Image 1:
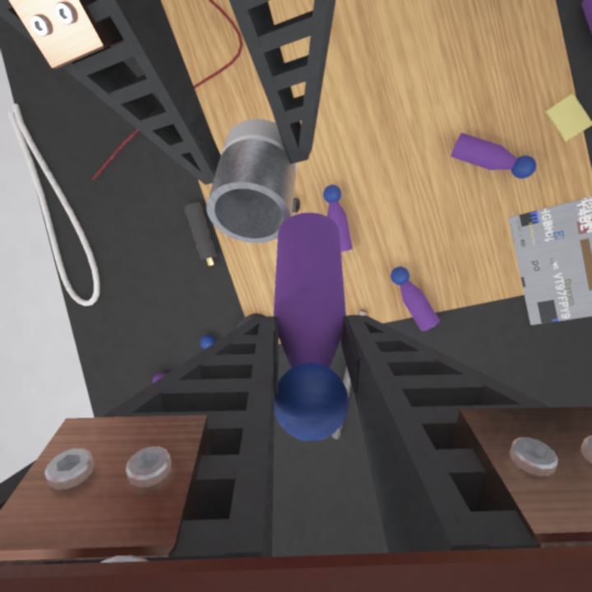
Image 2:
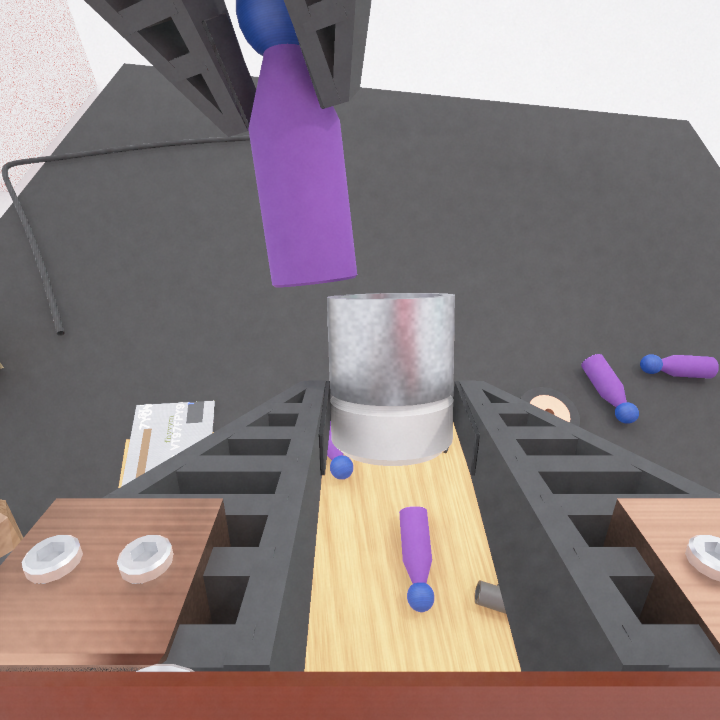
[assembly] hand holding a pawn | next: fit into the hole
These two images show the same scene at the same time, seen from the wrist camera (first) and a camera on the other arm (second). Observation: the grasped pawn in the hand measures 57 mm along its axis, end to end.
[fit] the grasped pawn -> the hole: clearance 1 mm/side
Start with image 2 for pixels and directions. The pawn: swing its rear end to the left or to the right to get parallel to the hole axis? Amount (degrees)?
Right, 5°
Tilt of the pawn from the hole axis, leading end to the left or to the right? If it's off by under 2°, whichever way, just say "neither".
Right
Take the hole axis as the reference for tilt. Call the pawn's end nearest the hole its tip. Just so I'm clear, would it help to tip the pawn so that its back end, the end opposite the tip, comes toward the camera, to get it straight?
No
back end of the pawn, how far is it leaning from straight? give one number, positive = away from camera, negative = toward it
-2°
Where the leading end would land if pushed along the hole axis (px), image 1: [309, 228]
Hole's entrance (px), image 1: [248, 215]
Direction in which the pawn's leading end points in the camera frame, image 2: [0.11, 0.97, 0.22]
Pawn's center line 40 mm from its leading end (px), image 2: [286, 67]
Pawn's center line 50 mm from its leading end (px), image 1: [310, 405]
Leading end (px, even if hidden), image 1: [308, 235]
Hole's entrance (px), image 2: [390, 295]
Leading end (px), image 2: [315, 282]
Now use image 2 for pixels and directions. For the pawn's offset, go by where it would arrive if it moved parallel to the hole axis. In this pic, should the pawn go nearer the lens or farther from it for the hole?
Nearer
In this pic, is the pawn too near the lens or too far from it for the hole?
Too far
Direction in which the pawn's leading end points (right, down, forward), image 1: [0.01, -0.80, 0.60]
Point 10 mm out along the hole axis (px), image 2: [389, 240]
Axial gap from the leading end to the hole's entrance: 2.7 mm
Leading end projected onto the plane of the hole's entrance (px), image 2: [315, 295]
